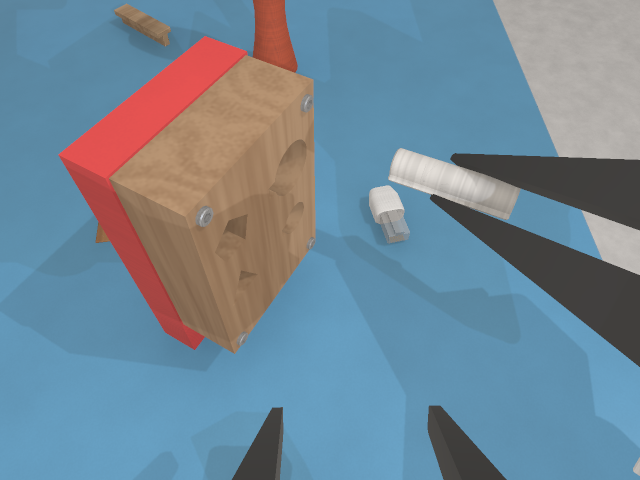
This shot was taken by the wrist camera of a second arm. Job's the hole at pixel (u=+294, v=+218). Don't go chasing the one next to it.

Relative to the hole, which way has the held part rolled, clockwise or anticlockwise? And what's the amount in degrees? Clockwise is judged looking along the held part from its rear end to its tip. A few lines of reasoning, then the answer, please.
Across its tip, its midline runs from [389, 176] to [400, 147]
Matched to the hole, that would run from [388, 171] to [400, 151]
So it's rolled about 35° anticlockwise
So: 35° anticlockwise
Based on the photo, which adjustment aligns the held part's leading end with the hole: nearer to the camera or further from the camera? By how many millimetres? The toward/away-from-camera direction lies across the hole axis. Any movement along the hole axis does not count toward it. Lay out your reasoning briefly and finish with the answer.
Tip at [394, 161], hole at [294, 218]
Gap along the axis ≈ 22.7 mm
Pushed straight in, it lands at [347, 143]
Its miss has a component of 19.7 px further from the camera
Scale that way ≈ 0.8 px/mm
Offset = 19.7 / 0.8 = 24.6 mm
So: 24.6 mm nearer
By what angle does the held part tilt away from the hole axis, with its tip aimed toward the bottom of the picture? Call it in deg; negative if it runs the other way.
4
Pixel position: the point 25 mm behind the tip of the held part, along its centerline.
[451, 180]
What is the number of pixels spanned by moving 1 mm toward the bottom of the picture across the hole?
2.5
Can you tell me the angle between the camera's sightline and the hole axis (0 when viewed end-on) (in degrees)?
69
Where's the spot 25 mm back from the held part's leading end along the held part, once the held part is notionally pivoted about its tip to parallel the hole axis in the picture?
[449, 183]
